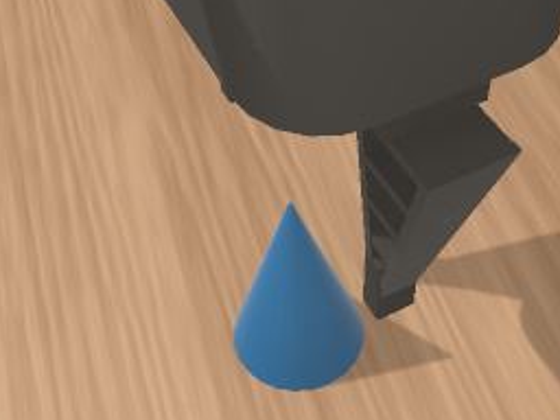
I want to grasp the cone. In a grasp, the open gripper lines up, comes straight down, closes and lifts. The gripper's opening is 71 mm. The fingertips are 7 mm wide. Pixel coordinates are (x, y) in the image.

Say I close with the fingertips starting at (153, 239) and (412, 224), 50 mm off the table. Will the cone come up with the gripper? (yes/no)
yes
